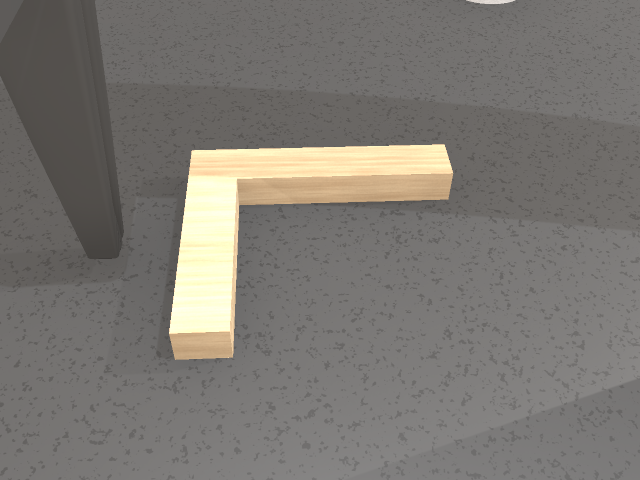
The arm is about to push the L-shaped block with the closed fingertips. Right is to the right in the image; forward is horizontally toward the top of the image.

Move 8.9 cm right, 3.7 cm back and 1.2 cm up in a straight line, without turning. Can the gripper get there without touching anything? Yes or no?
No
